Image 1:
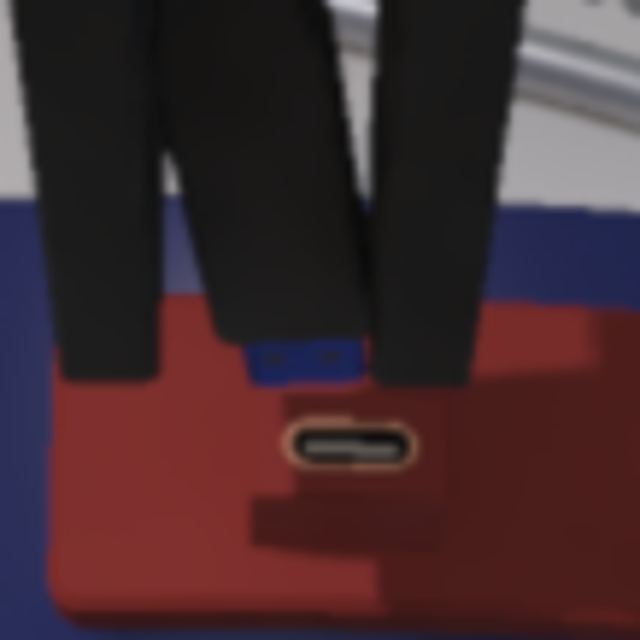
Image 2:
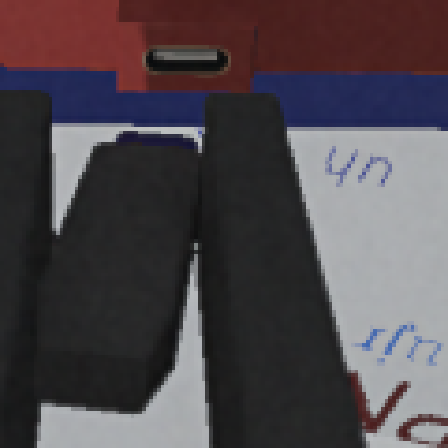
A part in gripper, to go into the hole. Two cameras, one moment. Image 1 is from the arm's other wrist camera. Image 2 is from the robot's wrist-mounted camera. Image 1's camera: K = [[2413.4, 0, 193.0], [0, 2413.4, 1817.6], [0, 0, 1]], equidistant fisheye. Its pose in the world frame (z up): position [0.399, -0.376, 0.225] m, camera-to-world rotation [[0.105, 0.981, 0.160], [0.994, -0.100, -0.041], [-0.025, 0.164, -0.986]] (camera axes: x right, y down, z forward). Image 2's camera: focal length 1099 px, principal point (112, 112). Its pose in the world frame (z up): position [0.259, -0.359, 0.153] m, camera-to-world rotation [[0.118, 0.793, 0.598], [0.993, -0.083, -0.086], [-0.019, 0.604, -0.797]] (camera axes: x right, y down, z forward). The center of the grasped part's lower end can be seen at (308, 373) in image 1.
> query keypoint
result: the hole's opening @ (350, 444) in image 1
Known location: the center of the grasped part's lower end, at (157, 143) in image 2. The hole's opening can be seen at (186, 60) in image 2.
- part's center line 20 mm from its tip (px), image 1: (269, 181)
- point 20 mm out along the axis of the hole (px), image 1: (361, 331)
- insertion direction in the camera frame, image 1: [0.02, -0.16, 0.99]
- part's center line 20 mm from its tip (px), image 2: (128, 243)
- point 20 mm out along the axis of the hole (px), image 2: (193, 181)
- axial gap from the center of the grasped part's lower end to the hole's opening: 14 mm
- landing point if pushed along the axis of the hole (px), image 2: (155, 63)
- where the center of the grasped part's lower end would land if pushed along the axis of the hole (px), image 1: (304, 449)

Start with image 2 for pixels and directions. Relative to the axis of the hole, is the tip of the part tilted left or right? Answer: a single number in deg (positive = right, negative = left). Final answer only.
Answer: 7

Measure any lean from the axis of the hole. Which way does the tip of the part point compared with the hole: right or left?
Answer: Right

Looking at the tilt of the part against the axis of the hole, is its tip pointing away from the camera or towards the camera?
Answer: away

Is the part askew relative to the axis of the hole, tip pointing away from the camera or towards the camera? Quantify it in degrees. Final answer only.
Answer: 15° away

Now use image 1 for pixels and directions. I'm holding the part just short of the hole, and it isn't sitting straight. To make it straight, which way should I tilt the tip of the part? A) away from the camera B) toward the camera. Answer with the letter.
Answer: A

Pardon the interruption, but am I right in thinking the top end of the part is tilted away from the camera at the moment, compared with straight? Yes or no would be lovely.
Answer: Yes
